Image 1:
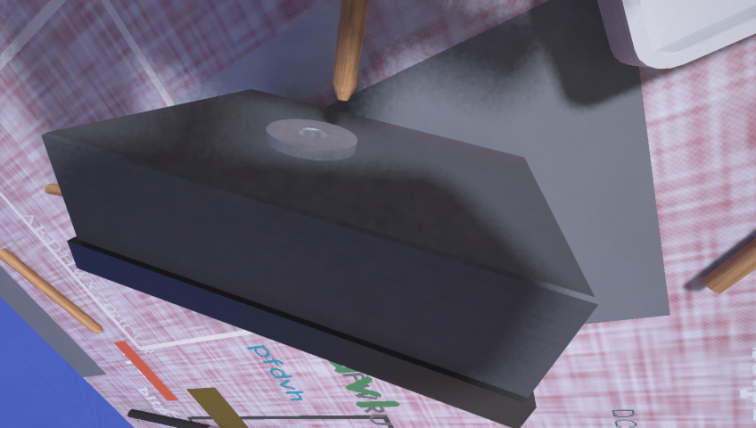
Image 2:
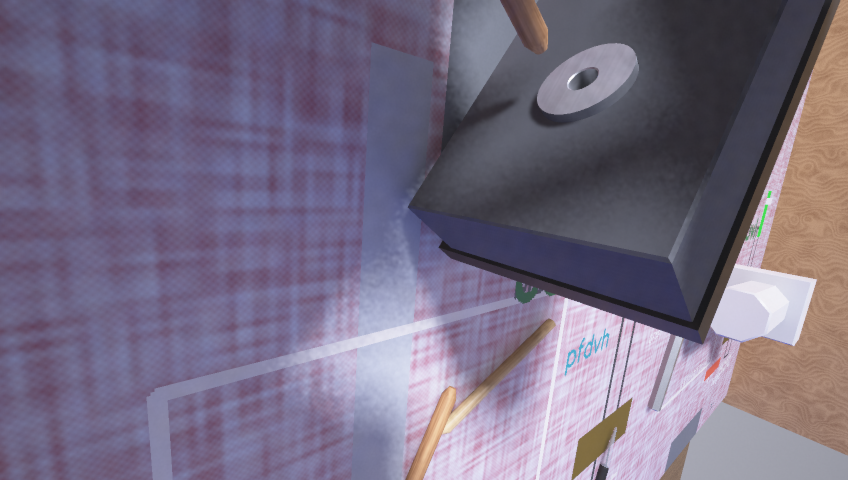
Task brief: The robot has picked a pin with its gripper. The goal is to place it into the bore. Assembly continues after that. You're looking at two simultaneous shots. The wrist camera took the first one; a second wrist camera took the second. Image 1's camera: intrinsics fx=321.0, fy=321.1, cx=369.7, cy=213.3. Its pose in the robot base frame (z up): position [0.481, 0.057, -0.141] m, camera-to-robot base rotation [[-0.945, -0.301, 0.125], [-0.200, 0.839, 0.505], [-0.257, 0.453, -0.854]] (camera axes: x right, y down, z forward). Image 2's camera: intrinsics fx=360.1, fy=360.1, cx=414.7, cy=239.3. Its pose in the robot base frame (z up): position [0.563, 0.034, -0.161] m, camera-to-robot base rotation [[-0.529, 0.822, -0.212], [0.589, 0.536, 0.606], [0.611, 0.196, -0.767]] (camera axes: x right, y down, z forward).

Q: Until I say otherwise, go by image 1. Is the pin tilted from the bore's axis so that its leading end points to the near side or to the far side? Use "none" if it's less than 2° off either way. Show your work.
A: If it were straight, the pin would be seen about 78° from end-on
It's seen about 79° from end-on
Its back end leans 79 - 78 = 1° to the far side, so its leading end points to the near side
=> none

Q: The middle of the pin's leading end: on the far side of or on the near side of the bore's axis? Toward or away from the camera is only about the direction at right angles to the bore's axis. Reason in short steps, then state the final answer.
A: Image 1: leading end at (342, 99), bore at (313, 132)
Image 2: leading end at (541, 50), bore at (582, 78)
Let g be the gap along the axis, d the offset away from image 1's camera, and s the offset to the right in image 1
s ≈ 5.2 mm
In image 1 it looks 7.8 mm out along the axis: 0.95 g + 0.31 d - 0.01 s = 7.8
In image 2 it looks -4.7 mm across the axis (right is positive): -0.96 d + 0.26 s = -4.7
Solving: g = 6.2 mm, d = 6.3 mm
=> Far side
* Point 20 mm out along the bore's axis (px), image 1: (323, 20)
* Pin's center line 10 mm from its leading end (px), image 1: (348, 47)
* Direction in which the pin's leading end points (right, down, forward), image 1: [-0.17, 0.86, 0.49]
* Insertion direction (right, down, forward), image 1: [-0.18, 0.85, 0.50]
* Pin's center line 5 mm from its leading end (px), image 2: (531, 29)
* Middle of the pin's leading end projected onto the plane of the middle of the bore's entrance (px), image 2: (553, 74)
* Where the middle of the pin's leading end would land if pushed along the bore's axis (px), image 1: (338, 127)
